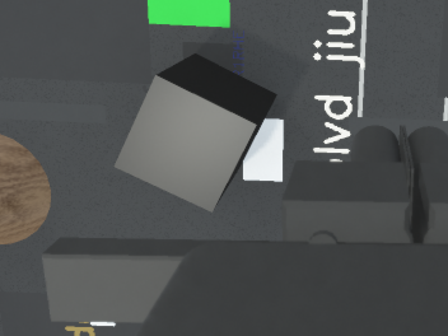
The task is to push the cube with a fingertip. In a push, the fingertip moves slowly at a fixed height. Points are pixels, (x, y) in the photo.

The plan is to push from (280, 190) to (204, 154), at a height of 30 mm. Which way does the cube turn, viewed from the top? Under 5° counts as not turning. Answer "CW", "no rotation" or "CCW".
CW
